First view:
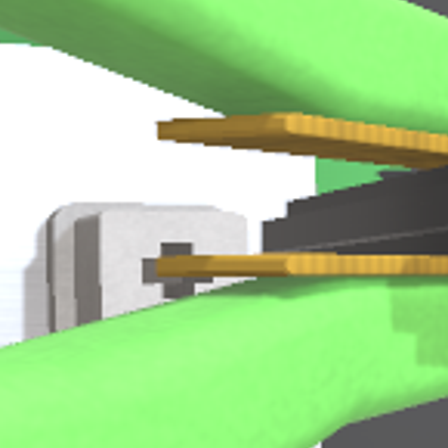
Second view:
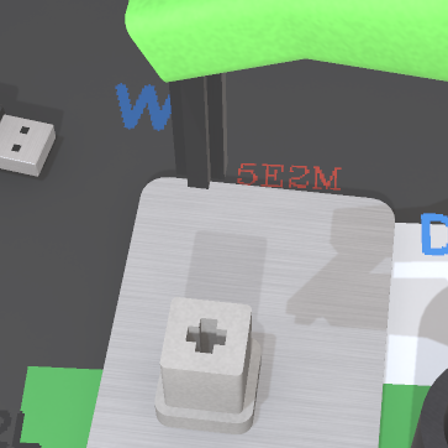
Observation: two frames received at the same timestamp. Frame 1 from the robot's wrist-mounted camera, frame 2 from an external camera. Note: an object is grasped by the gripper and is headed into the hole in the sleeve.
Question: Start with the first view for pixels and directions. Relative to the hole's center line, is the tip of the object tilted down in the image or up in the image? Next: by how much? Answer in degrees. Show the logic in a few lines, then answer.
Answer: Tip at (303, 237)
30 mm back along its center line: (423, 218)
If it were straight, that would be at (423, 223)
The difference has a component of 4.8 px up in the image
At about 11.93 px/mm, that's 4.8 / 11.93 = 0.4 mm
Its back end leans asin(0.4 / 30) = 1° that way, so its tip points down in the image
Answer: down, 1°
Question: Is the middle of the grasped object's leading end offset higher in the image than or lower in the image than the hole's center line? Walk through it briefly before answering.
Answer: Tip at (303, 237), hole at (177, 270)
Gap along the axis ≈ 52.8 mm
Pushed straight in, it lands at (166, 254)
Its miss has a component of 16.2 px up in the image
Scale that way ≈ 7.74 px/mm
Offset = 16.2 / 7.74 = 2.1 mm
Answer: higher
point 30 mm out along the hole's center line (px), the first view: (248, 264)
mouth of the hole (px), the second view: (206, 335)
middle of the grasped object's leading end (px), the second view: (202, 168)
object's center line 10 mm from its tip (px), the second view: (199, 124)
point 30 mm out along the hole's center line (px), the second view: (201, 243)
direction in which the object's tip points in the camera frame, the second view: [-0.02, 0.51, 0.86]
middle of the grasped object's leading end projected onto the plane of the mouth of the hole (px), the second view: (210, 346)
